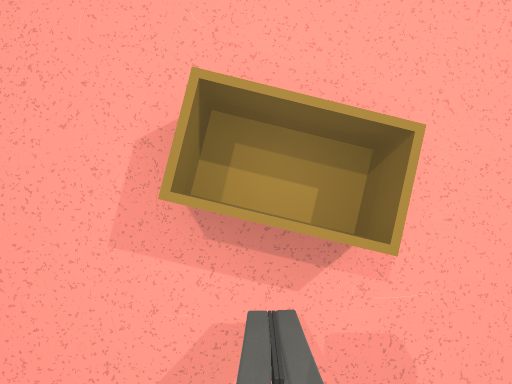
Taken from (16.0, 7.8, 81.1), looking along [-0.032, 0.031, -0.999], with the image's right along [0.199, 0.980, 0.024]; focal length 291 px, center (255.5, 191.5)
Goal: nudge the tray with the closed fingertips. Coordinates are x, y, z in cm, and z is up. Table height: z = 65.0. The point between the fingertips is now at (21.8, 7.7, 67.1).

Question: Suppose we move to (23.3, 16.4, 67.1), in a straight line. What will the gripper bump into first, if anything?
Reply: Nothing

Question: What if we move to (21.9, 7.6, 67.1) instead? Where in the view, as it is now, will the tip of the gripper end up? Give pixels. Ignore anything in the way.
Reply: (269, 325)
